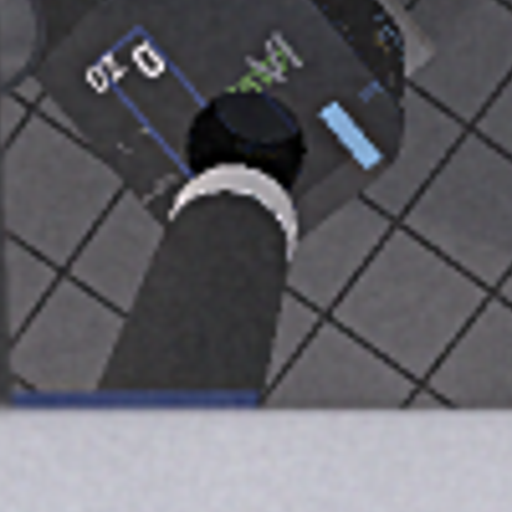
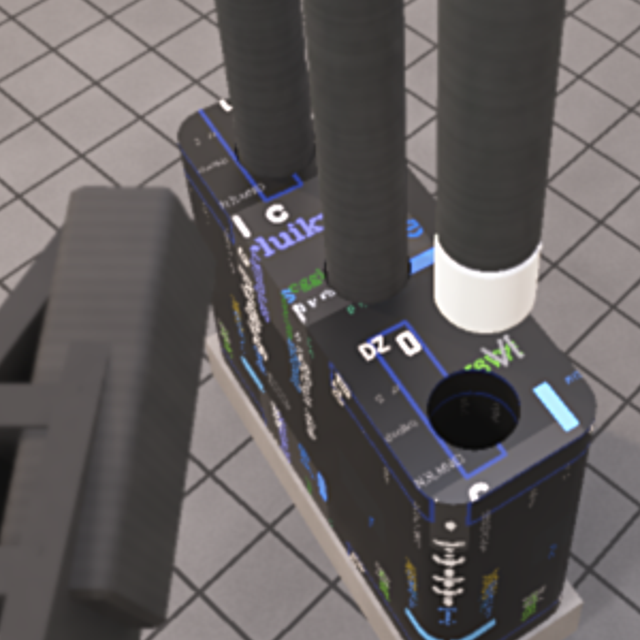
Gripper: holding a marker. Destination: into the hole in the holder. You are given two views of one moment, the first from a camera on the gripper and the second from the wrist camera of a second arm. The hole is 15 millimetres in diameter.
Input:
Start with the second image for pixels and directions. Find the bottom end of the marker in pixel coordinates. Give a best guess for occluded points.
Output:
[485, 295]
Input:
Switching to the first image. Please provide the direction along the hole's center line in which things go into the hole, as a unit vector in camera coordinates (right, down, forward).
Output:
[0.00, -0.36, 0.93]
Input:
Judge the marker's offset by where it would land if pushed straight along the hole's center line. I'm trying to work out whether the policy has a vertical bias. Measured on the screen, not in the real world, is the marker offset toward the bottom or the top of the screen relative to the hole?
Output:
Bottom
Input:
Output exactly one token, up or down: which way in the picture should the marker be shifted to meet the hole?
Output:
up
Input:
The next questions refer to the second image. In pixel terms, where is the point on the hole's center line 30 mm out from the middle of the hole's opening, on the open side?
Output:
[479, 297]
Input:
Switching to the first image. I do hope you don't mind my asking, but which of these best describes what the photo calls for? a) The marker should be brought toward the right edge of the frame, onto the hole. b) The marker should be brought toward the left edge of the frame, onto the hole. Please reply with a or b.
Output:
b
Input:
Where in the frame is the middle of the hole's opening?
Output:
[245, 148]
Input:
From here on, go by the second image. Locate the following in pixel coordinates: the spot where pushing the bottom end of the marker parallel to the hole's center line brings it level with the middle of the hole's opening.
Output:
[477, 421]
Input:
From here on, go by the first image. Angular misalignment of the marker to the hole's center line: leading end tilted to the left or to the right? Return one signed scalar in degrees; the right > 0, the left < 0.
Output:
0
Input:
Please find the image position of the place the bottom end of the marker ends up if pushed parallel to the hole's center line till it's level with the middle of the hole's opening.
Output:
[252, 166]
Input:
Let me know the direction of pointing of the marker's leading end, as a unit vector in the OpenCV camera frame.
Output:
[0.00, -0.36, 0.93]
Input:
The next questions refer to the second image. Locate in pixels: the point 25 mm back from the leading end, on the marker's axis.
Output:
[491, 176]
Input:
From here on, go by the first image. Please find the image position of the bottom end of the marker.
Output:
[233, 225]
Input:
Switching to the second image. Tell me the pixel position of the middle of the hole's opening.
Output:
[473, 408]
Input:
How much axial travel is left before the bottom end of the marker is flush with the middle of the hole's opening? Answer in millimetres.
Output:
33.9 mm
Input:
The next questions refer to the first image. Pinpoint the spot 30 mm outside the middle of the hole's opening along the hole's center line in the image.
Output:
[228, 198]
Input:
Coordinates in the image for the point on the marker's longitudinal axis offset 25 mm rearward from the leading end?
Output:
[217, 278]
